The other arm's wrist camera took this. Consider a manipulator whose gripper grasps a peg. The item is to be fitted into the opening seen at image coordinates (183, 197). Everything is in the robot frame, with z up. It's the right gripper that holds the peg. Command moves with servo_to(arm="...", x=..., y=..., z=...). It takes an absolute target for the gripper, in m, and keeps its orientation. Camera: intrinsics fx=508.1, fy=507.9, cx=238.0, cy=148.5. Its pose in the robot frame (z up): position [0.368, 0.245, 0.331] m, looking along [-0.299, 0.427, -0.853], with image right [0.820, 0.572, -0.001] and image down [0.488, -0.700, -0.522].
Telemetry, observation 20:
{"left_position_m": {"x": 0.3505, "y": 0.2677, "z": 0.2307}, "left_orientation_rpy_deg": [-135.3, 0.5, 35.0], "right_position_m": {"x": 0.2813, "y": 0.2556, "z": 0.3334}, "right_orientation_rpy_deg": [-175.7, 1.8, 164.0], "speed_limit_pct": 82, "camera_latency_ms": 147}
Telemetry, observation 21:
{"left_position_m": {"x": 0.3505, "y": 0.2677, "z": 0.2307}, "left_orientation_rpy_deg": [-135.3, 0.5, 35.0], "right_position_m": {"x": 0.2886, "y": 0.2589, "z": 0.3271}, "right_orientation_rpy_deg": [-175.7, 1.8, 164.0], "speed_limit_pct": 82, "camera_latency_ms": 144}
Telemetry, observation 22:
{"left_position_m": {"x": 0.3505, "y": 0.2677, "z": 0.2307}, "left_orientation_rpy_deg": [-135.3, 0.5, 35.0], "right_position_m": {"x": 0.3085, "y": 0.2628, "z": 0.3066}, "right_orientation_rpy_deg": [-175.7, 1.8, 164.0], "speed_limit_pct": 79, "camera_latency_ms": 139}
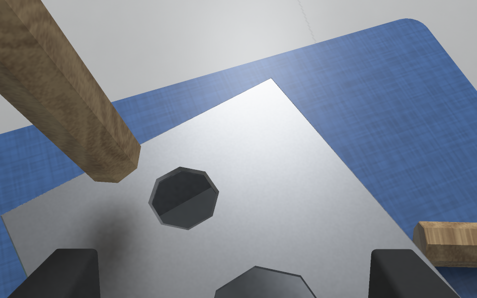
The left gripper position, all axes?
{"x": 0.3505, "y": 0.2677, "z": 0.2307}
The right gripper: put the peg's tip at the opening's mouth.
servo_to(arm="right", x=0.3246, y=0.2683, z=0.2935)
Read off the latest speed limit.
79%
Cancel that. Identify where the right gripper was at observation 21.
{"x": 0.2886, "y": 0.2589, "z": 0.3271}
